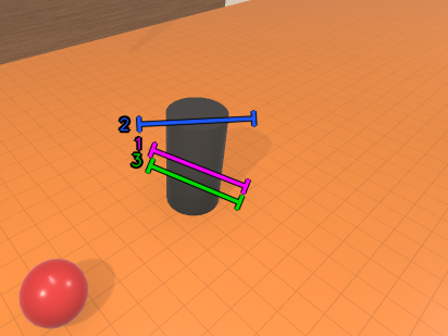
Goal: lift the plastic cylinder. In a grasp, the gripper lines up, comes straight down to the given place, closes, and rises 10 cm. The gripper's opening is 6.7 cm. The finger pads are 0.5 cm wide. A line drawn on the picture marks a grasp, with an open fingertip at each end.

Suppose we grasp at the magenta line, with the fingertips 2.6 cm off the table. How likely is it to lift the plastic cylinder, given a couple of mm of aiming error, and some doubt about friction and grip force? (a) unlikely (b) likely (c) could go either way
b
